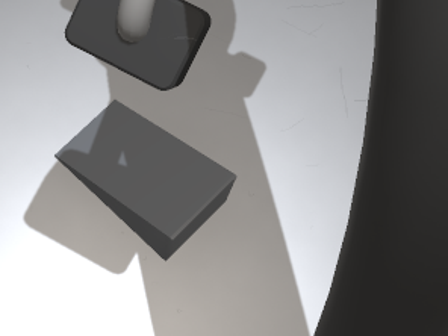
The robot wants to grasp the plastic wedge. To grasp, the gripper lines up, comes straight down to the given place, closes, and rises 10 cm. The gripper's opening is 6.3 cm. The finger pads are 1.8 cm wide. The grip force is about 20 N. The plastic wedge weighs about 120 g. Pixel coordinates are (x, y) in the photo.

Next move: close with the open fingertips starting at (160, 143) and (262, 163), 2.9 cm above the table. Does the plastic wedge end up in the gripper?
No.
